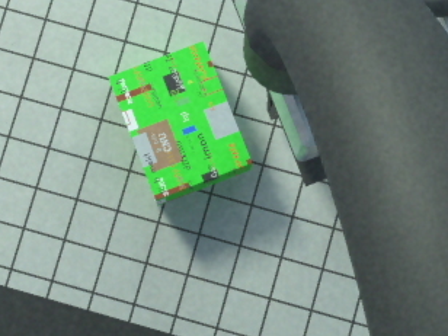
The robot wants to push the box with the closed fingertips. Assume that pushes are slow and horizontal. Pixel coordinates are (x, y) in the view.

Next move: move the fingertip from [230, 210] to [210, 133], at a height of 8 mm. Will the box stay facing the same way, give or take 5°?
No.

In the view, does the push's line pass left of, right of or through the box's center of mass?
Right of it
